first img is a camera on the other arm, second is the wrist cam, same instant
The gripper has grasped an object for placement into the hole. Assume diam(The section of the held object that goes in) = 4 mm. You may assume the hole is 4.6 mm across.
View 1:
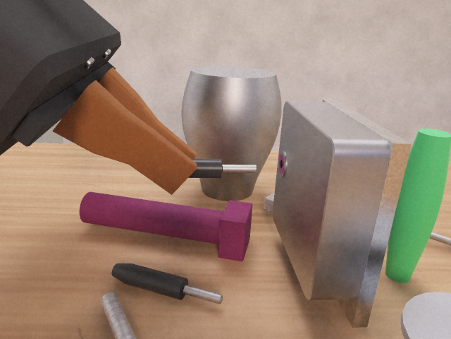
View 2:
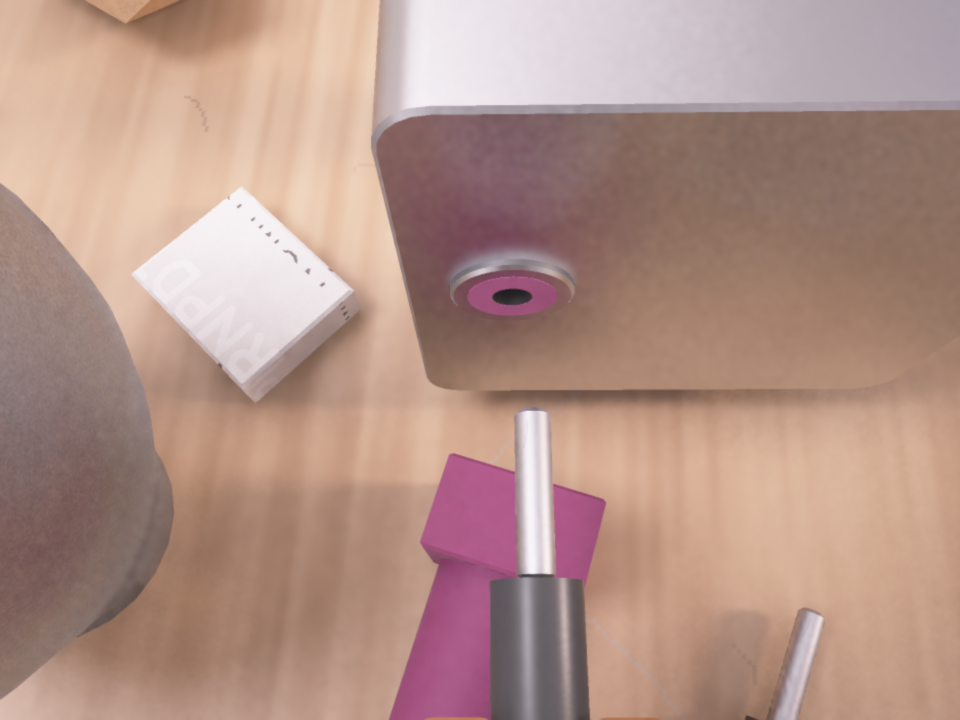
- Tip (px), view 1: (256, 168)
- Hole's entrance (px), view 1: (281, 164)
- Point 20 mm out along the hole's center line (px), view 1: (242, 163)
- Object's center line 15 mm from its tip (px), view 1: (227, 168)
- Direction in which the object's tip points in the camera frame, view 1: [0.99, 0.01, 0.10]
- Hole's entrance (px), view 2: (512, 297)
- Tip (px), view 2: (532, 410)
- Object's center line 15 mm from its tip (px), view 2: (535, 550)
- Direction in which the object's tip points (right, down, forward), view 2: [0.00, -0.94, 0.35]
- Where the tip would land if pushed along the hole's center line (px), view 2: (529, 303)
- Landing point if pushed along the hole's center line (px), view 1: (282, 169)
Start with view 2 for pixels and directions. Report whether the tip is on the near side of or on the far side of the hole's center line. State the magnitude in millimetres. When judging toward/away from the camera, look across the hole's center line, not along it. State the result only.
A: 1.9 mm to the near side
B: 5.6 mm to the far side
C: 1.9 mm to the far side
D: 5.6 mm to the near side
C
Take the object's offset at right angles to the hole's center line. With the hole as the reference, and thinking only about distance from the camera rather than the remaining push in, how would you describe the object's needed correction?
Closer to the camera
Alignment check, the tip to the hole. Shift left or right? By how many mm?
Left, 2.0 mm
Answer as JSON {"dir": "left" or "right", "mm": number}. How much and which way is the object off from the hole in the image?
{"dir": "right", "mm": 2.0}
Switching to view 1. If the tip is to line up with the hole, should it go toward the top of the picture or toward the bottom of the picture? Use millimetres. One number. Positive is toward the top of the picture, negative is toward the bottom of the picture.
2.5
